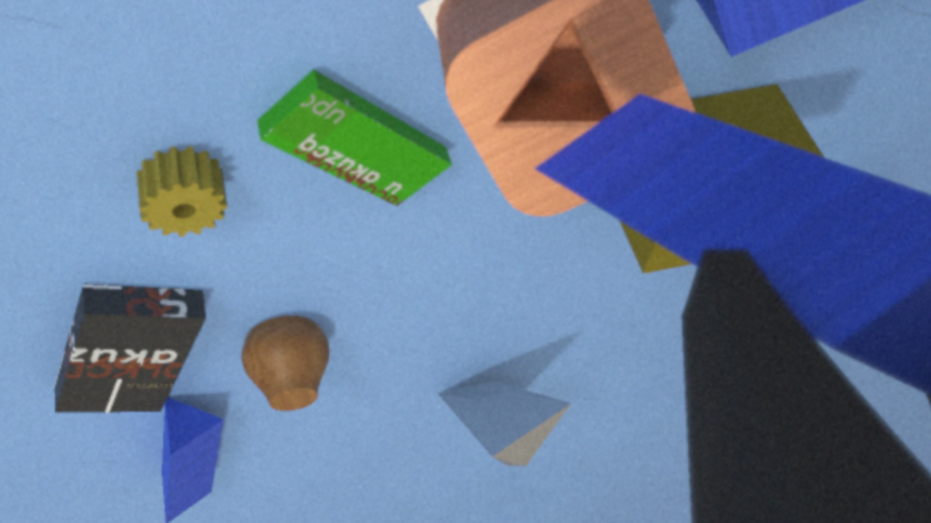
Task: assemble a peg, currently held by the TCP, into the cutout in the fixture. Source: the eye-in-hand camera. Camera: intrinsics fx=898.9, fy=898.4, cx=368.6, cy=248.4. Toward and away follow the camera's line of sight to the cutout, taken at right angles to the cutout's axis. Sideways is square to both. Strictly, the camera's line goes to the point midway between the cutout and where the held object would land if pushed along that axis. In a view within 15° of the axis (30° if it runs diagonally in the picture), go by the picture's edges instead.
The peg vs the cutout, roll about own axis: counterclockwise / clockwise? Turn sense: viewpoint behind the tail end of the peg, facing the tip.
clockwise

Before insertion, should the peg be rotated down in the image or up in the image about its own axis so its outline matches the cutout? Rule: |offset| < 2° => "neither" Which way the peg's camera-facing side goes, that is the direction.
down

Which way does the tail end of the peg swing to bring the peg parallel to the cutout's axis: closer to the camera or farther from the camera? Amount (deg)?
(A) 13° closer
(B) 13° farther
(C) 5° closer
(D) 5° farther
D

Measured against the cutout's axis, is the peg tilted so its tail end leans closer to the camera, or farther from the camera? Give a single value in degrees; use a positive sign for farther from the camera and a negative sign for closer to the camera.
-5

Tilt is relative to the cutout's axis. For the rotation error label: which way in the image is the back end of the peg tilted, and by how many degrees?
Right, 20°

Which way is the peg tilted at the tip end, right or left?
Left

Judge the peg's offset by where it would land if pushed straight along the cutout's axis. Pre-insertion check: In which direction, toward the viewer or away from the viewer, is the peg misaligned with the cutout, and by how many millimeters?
Away from the viewer, 5.0 mm

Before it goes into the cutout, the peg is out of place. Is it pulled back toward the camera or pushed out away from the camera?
Pushed out

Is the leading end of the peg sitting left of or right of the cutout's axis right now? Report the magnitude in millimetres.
right, 2.1 mm
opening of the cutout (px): (562, 92)
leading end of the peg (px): (602, 160)
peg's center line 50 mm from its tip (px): (769, 245)
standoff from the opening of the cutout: 24.3 mm
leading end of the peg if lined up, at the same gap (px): (583, 145)
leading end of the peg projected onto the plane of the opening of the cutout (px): (579, 107)
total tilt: 21°
